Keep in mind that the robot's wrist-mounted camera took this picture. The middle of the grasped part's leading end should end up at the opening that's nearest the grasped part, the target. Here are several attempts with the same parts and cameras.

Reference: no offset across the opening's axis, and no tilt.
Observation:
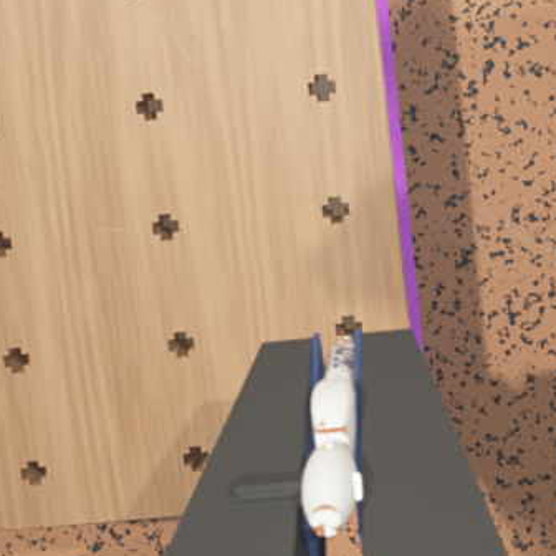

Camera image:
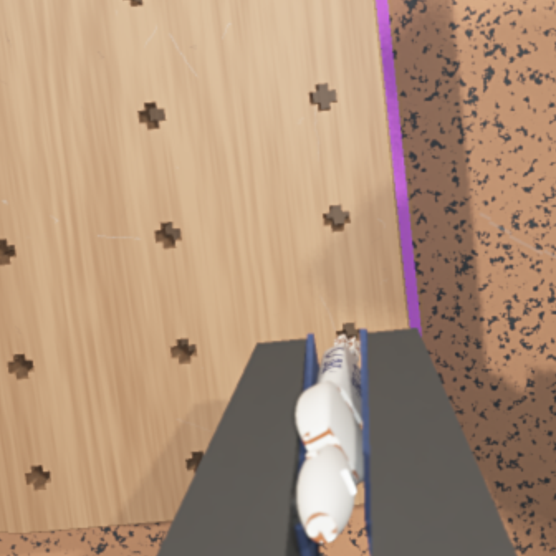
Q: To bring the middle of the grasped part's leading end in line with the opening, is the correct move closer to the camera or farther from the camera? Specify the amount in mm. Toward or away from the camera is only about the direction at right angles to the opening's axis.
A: Farther, 2 mm

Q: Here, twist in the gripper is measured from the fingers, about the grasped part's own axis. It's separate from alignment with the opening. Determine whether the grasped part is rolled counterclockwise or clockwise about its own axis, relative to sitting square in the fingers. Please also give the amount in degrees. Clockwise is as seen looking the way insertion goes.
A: Counterclockwise, 23 degrees

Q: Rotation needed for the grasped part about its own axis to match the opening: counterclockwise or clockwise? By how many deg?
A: Clockwise, 23 degrees
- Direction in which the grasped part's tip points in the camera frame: [0.04, -0.13, 0.99]

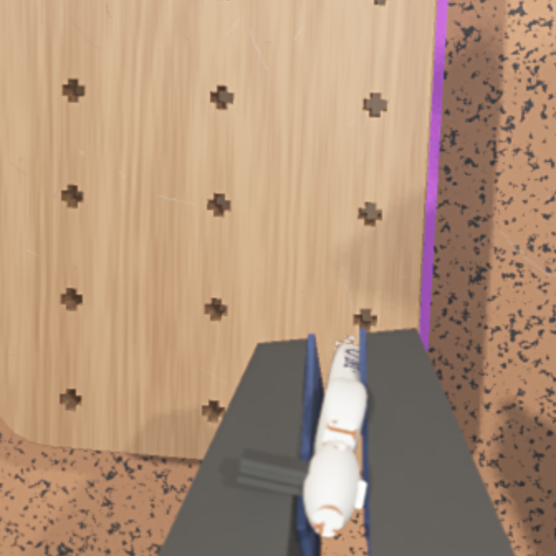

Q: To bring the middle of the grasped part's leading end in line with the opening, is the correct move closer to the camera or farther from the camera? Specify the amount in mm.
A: Farther, 4 mm

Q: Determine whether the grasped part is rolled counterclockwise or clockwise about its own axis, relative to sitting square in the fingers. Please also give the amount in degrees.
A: Clockwise, 18 degrees

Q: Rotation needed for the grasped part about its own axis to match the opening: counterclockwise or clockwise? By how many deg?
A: Counterclockwise, 9 degrees
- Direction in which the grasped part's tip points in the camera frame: [0.04, -0.11, 0.99]

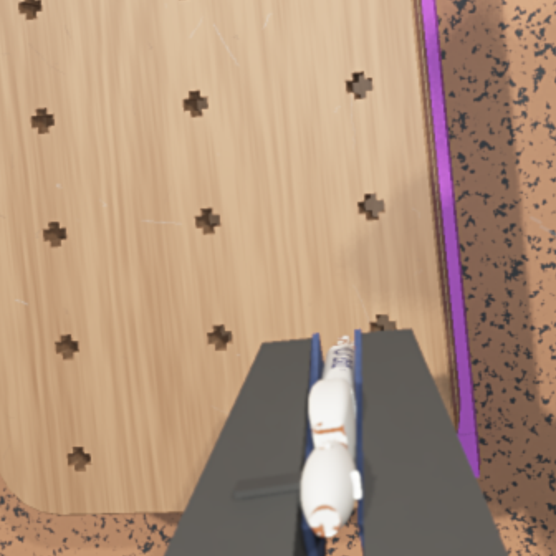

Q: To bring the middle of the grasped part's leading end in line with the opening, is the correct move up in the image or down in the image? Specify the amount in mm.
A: Up, 1 mm

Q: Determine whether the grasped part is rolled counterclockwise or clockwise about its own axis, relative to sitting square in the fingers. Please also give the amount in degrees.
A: Counterclockwise, 3 degrees

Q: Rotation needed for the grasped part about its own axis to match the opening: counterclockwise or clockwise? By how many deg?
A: Clockwise, 3 degrees
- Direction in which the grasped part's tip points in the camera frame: [0.04, -0.11, 0.99]

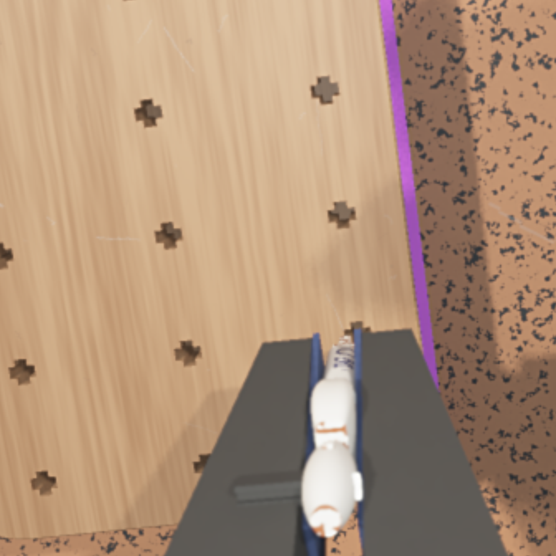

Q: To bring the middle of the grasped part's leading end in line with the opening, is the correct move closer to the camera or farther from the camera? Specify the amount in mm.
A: 0 mm

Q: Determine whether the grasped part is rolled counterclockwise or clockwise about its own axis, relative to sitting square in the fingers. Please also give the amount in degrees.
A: 0 degrees

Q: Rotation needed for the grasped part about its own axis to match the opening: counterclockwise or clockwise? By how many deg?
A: Counterclockwise, 1 degree
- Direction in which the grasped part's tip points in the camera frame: [0.04, -0.11, 0.99]

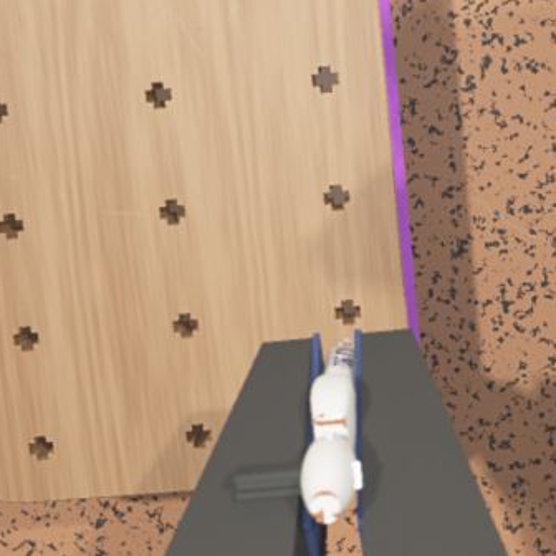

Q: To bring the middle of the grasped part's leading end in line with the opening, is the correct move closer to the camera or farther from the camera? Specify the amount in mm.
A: Closer, 2 mm

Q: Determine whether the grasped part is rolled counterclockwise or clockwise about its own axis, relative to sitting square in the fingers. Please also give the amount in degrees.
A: 0 degrees

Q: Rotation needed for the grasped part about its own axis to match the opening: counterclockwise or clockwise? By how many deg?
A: Clockwise, 1 degree
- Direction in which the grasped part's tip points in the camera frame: [0.03, -0.08, 1.00]

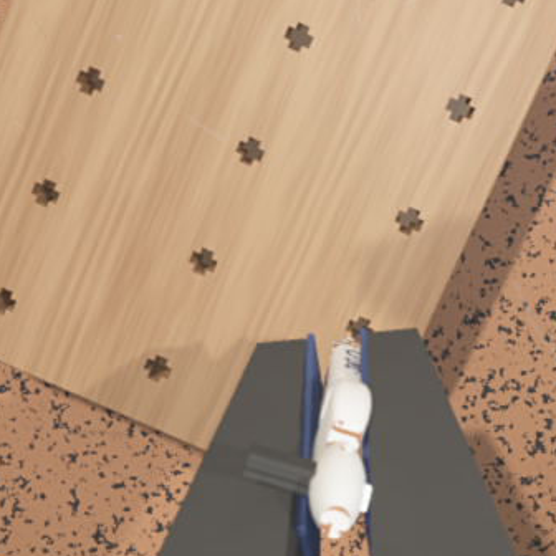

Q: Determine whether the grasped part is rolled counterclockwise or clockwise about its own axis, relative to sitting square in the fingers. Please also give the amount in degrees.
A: Clockwise, 24 degrees

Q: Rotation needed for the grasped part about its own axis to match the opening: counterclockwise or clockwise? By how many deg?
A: Clockwise, 6 degrees
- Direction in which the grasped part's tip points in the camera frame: [0.01, -0.12, 0.99]

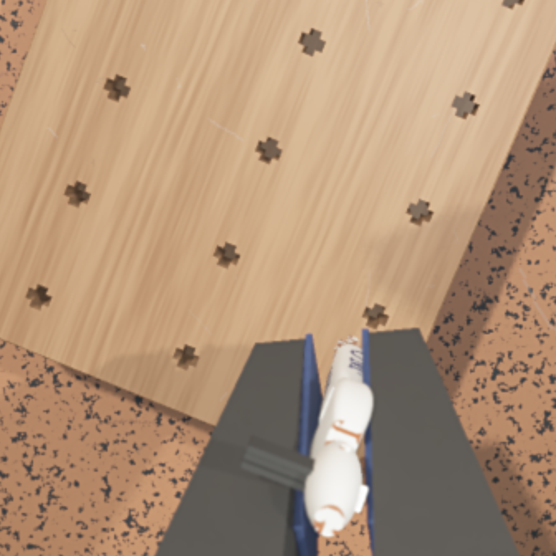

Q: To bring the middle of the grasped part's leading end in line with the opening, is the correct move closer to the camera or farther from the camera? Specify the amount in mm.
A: 0 mm

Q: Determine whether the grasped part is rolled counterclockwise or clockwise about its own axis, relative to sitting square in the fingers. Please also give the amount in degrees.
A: Clockwise, 27 degrees

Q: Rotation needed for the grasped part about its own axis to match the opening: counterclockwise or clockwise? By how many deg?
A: Clockwise, 1 degree
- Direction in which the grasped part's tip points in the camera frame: [0.04, -0.11, 0.99]
